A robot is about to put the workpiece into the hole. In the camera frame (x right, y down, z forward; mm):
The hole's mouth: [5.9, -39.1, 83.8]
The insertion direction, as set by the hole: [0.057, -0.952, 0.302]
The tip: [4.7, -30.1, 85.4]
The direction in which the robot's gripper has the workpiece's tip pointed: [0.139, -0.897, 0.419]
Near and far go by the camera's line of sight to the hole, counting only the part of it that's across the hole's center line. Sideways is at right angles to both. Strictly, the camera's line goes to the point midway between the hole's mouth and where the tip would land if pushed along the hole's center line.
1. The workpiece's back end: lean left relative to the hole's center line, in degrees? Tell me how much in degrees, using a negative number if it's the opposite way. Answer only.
+5
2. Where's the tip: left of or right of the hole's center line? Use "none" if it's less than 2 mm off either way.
none
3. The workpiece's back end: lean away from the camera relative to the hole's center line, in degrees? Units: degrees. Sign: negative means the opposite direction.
-8
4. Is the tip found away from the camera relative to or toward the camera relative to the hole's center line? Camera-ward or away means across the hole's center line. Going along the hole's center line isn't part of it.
Away
